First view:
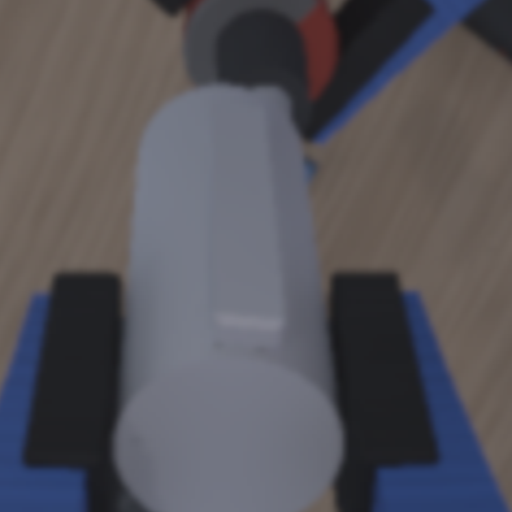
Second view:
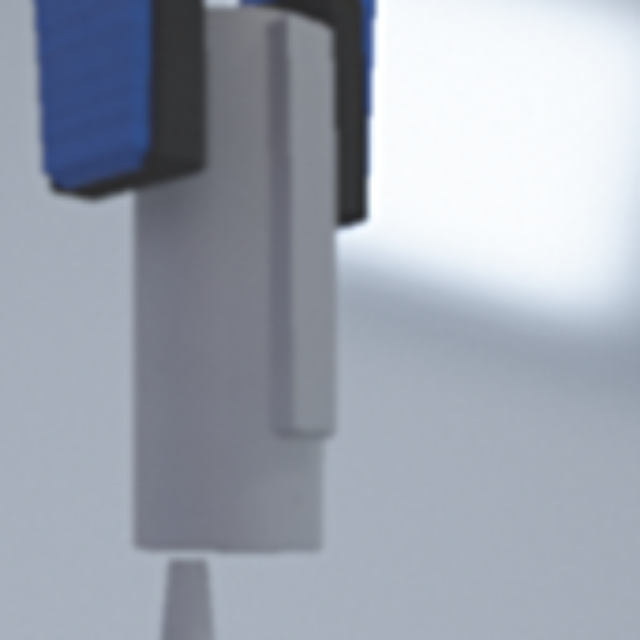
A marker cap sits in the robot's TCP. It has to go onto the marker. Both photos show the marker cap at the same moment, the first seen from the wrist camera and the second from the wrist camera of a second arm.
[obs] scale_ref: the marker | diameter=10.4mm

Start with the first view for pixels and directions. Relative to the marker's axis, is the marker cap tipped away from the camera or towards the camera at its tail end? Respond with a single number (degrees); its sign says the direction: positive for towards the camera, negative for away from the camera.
0.0
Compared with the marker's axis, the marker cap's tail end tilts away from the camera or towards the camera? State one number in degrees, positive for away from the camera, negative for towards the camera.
0.0
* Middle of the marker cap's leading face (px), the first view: [220, 158]
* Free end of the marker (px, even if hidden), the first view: [271, 153]
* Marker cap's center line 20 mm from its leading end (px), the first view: [223, 268]
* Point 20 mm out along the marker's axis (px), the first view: [282, 262]
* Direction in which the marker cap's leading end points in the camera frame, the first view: [0.02, -0.40, 0.92]
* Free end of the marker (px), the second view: [187, 560]
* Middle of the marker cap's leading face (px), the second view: [228, 549]
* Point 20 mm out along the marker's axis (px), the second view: [187, 308]
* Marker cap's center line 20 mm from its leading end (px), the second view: [228, 306]
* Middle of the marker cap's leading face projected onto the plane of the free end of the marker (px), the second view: [228, 558]
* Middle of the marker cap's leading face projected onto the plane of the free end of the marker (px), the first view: [220, 154]
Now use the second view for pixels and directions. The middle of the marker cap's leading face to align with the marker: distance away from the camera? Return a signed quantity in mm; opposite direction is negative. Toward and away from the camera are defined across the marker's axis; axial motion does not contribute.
-3.6
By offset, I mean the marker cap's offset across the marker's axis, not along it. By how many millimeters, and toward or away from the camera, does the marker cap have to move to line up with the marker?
3.6 mm toward the camera.
